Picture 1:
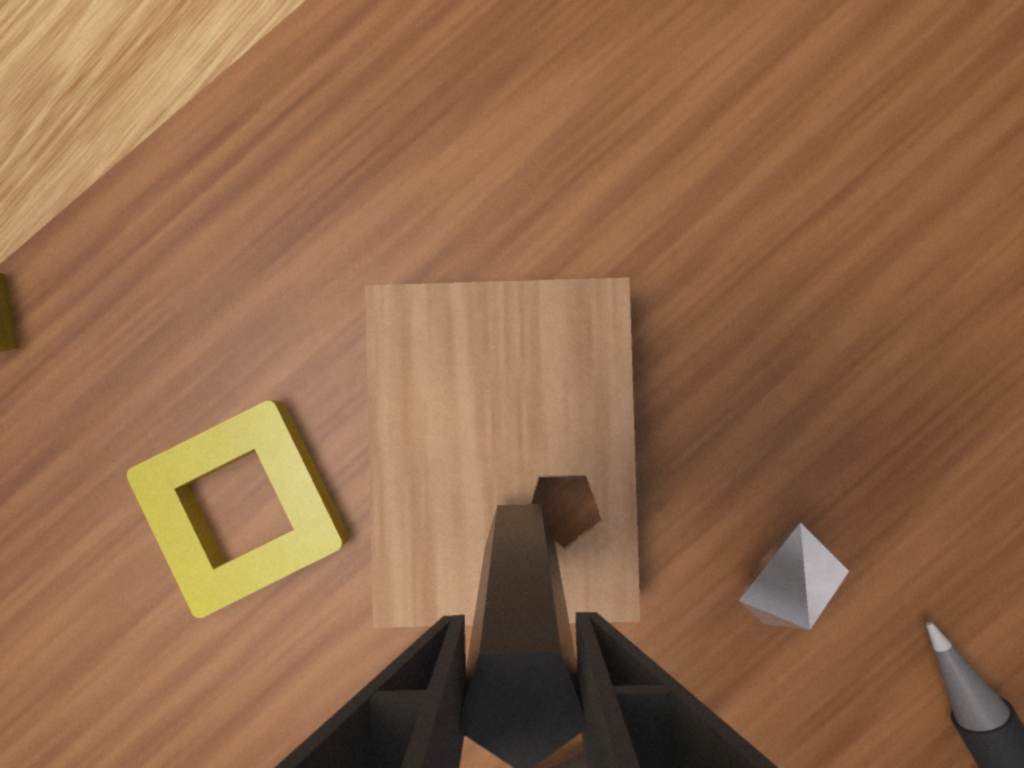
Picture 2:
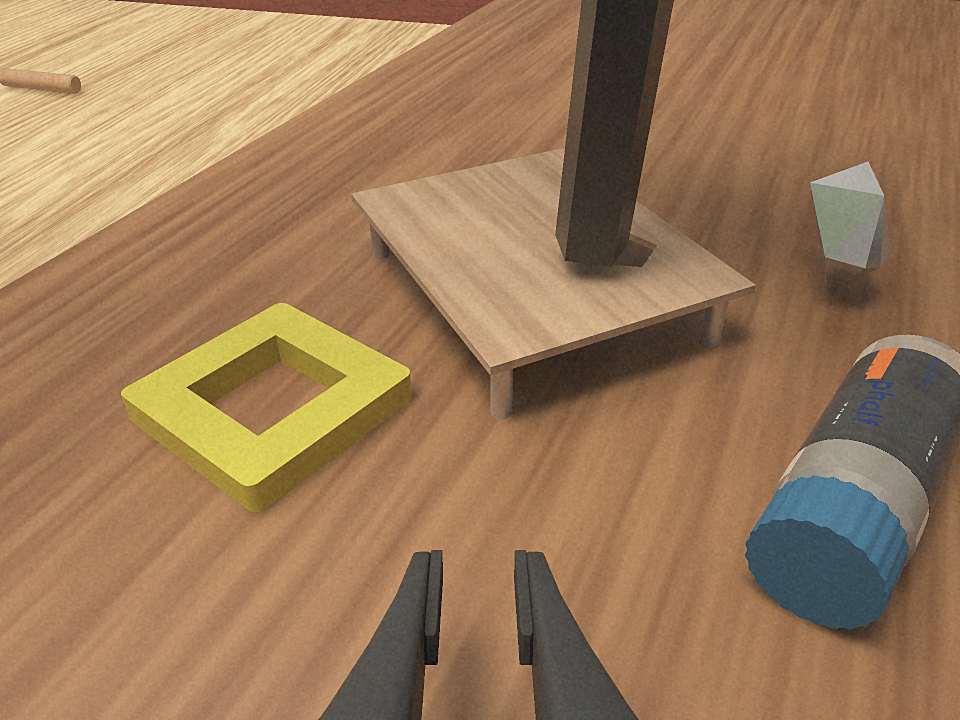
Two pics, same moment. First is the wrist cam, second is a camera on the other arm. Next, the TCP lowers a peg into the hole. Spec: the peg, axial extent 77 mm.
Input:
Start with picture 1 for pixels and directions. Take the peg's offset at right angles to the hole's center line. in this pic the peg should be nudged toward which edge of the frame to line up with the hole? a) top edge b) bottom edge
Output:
a

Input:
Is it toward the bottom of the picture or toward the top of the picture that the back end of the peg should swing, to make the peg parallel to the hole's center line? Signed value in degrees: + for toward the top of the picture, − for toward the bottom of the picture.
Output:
5

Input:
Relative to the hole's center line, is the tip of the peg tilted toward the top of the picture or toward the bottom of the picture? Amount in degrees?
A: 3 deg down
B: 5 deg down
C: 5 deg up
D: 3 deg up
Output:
C

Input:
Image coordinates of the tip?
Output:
x=519, y=533

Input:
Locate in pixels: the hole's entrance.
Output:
x=563, y=509

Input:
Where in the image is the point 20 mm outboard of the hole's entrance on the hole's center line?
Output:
x=569, y=524

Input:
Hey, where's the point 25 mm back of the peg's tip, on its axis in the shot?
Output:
x=520, y=569

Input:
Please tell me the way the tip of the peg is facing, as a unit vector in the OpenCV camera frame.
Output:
[0.01, -0.07, 1.00]

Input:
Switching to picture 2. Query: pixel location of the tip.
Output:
x=590, y=245

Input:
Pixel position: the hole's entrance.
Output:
x=617, y=247

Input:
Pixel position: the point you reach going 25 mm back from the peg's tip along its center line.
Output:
x=604, y=151

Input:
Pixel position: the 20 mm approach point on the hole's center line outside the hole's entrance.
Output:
x=625, y=174

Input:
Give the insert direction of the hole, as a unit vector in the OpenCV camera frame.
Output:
[0.01, 0.79, 0.62]

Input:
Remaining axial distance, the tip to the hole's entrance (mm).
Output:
6 mm

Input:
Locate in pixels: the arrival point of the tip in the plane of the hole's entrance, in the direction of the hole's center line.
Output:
x=588, y=266

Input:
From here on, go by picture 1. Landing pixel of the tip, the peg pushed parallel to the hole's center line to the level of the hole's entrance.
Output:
x=519, y=528
